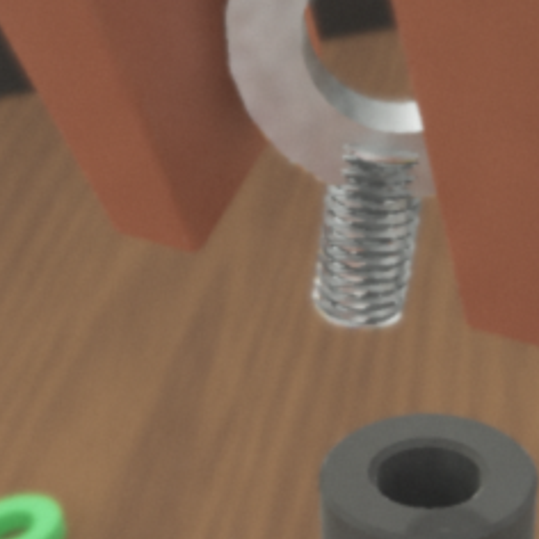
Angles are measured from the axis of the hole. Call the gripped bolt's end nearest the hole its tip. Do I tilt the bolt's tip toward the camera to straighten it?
Yes.

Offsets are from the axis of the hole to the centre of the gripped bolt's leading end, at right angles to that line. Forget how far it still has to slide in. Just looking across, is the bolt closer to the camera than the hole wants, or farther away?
farther away

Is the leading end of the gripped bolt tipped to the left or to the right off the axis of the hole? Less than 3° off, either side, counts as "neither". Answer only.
left

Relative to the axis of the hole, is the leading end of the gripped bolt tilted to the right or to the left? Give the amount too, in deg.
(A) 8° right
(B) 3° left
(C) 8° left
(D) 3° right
C

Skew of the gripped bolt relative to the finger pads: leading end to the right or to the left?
left

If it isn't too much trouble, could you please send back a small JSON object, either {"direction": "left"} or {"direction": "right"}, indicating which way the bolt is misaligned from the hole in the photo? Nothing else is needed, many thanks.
{"direction": "left"}
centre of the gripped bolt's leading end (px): (357, 306)
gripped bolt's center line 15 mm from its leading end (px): (390, 86)
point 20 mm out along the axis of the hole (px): (432, 193)
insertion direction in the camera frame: [0.00, 0.74, 0.67]
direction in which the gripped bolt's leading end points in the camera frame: [-0.14, 0.71, 0.69]

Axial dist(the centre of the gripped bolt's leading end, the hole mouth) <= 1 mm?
no
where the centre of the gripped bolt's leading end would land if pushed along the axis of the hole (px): (360, 440)
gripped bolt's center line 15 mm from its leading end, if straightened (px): (353, 79)
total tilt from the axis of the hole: 9°
